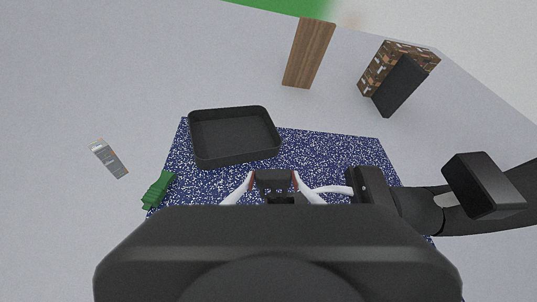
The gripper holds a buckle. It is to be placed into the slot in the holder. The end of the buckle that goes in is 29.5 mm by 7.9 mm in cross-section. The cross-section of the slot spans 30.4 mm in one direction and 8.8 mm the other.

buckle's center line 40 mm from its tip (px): (273, 178)
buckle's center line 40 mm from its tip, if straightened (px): (270, 178)

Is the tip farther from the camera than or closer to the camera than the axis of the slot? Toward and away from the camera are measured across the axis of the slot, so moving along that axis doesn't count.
farther

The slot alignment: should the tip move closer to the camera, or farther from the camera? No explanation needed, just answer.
closer
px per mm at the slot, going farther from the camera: 0.9
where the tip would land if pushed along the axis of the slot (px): (274, 197)
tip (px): (273, 195)

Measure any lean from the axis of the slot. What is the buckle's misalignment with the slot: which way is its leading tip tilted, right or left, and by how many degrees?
Left, 3 degrees

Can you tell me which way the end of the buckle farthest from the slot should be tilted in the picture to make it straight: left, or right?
Left

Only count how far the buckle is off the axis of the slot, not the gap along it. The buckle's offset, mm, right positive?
-6.6 mm

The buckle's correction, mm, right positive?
6.6 mm
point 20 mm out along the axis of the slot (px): (279, 193)
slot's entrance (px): (280, 200)
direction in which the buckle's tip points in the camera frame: [0.04, 0.59, 0.81]
